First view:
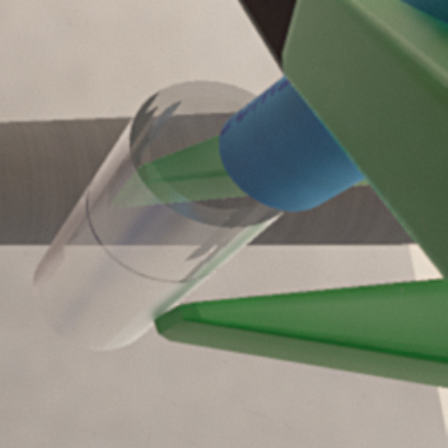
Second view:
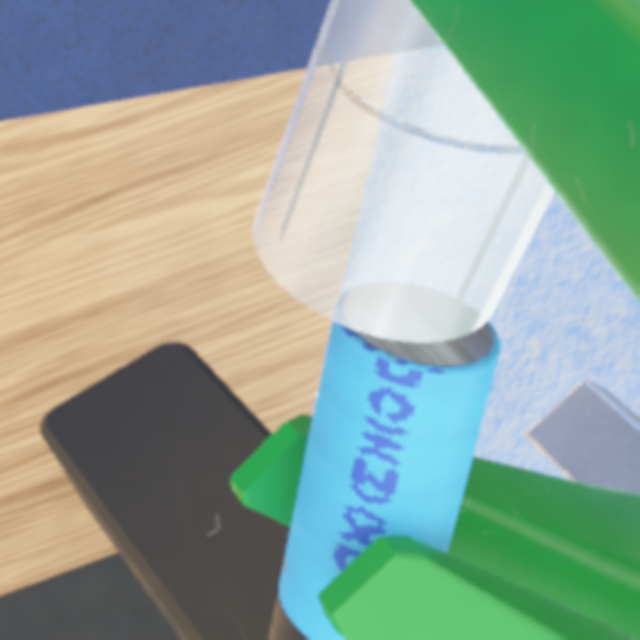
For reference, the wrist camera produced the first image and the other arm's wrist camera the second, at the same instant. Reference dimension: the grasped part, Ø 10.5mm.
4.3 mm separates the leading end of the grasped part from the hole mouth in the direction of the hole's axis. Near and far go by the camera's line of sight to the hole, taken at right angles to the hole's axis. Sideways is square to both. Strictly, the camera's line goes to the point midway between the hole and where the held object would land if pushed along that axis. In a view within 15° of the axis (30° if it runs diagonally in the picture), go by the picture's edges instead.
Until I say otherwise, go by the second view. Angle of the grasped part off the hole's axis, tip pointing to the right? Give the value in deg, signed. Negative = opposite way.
-8
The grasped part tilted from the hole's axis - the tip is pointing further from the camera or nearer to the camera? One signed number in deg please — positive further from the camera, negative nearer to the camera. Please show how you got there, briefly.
Tip at (417, 321)
20 mm back along its center line: (371, 520)
If it were straight, that would be at (339, 487)
The difference has a component of 18.2 px nearer to the camera
At about 9.17 px/mm, that's 18.2 / 9.17 = 2.0 mm
Its back end leans asin(2.0 / 20) = 6° that way, so its tip points further from the camera
Final answer: 6
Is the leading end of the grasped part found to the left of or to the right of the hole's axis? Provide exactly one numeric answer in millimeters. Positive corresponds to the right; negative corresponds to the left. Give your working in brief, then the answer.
Tip at (417, 321), hole at (371, 258)
Gap along the axis ≈ 4.3 mm
Pushed straight in, it lands at (435, 281)
Its miss has a component of 68.5 px to the right
Scale that way ≈ 16.44 px/mm
Offset = 68.5 / 16.44 = 4.2 mm
Final answer: 4.2
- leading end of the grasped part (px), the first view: (274, 159)
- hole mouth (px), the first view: (215, 151)
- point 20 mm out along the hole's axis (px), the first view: (298, 55)
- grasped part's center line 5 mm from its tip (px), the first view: (306, 138)
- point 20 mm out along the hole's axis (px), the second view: (298, 430)
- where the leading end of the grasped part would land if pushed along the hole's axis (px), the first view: (256, 176)
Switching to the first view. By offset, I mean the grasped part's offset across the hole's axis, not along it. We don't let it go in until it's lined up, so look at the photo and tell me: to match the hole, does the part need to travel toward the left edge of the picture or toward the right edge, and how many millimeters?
Toward the left edge, 4.2 mm
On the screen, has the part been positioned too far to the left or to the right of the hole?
It has been positioned too far to the right.
